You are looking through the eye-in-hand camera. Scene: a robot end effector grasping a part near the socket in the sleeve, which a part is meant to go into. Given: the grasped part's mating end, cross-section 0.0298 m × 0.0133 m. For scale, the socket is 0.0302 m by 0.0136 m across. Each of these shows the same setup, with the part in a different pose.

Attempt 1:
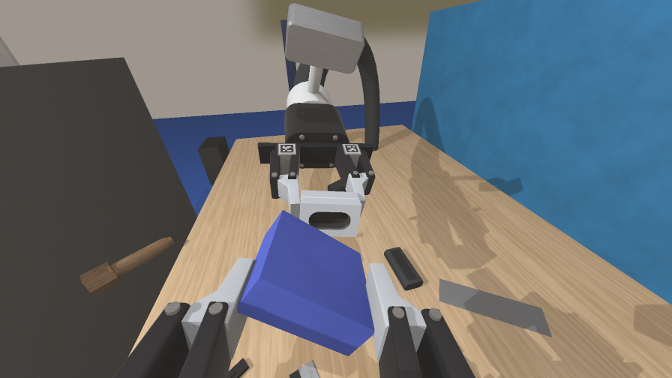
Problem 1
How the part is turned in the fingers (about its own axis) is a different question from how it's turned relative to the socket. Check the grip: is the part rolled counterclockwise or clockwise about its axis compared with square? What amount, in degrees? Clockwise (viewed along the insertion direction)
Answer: Clockwise, 30°
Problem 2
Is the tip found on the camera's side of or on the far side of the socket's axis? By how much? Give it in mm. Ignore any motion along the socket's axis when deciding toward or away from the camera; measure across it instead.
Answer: Camera's side, 2 mm
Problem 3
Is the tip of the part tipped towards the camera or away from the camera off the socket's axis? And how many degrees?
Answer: Away, 1°
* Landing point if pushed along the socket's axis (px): (314, 220)

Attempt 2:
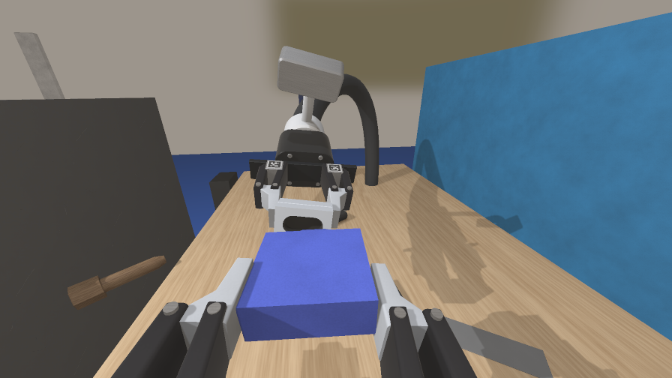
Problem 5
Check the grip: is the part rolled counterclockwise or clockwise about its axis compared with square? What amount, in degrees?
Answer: Counterclockwise, 7°
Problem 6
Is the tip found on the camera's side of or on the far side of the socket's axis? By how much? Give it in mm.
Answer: Camera's side, 7 mm
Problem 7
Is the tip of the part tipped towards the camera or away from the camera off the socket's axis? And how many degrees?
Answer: Towards, 10°
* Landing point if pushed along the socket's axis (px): (316, 219)

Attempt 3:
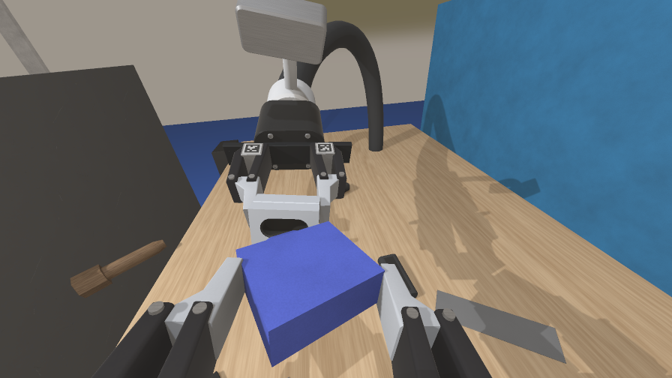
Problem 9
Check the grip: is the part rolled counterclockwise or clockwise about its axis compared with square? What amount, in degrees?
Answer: Counterclockwise, 3°
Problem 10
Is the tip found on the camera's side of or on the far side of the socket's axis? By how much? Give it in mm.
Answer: Far side, 4 mm
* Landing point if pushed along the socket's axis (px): (284, 233)

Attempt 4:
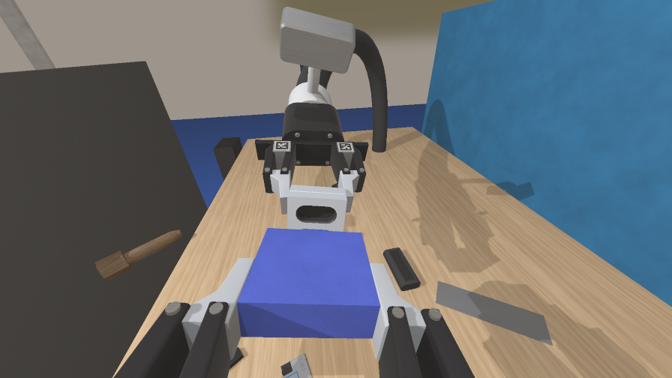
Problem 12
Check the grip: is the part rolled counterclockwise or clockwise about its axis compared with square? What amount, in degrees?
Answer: 0°
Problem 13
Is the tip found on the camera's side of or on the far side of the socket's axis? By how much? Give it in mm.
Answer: 0 mm
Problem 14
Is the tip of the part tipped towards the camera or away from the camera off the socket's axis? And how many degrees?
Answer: 0°
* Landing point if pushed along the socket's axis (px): (316, 214)
